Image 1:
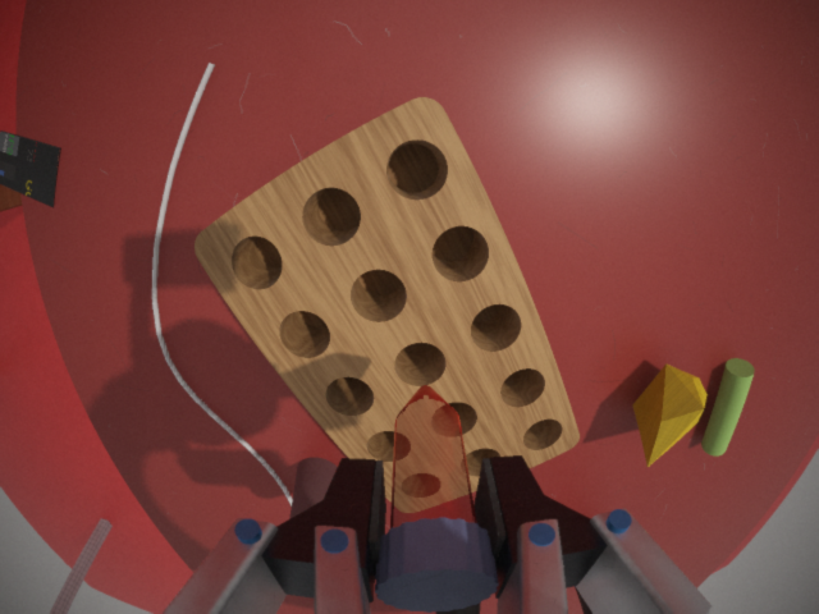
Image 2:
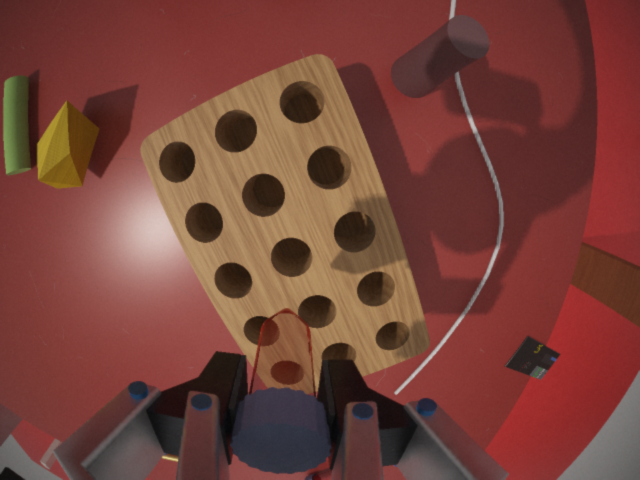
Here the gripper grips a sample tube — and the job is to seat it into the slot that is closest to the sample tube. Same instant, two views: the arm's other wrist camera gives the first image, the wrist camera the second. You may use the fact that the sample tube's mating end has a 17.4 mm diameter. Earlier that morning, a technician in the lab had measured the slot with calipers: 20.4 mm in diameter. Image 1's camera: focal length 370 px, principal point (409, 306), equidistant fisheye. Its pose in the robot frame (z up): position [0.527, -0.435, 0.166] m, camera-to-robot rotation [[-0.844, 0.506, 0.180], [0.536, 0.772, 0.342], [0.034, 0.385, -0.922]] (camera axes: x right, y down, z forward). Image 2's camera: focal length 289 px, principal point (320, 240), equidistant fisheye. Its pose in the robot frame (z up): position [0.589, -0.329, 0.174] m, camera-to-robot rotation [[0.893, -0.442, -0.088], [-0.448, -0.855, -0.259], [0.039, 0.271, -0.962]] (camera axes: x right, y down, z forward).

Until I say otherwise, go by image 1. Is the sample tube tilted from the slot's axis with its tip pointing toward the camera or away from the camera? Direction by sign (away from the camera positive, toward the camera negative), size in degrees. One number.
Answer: 0
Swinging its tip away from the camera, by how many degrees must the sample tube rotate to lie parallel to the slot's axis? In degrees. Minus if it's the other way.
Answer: 0
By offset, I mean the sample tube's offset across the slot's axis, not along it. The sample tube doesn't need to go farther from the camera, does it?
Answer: Yes, it does.
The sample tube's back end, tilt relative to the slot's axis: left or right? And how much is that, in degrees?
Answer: 2 deg left
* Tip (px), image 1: (425, 390)
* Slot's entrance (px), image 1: (420, 365)
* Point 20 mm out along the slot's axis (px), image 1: (423, 395)
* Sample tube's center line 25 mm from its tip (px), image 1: (429, 449)
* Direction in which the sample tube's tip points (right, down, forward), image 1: [0.00, -0.40, 0.92]
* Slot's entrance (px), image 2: (291, 257)
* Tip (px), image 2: (286, 312)
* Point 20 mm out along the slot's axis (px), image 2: (288, 273)
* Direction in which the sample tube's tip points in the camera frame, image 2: [-0.07, -0.26, 0.96]
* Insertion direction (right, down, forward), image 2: [-0.04, -0.27, 0.96]
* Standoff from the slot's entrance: 33.4 mm
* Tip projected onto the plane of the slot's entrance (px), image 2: (291, 279)
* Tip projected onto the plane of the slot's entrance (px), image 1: (419, 339)
